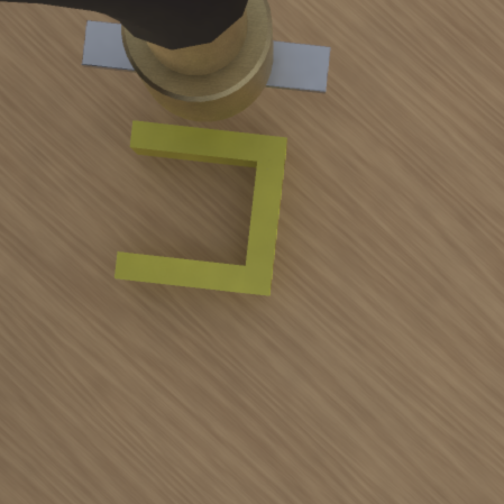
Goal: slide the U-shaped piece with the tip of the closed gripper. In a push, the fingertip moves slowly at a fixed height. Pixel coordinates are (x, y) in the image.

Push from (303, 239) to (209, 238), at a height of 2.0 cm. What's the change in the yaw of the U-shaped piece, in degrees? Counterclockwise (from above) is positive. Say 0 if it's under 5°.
-21

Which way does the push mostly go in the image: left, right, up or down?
left
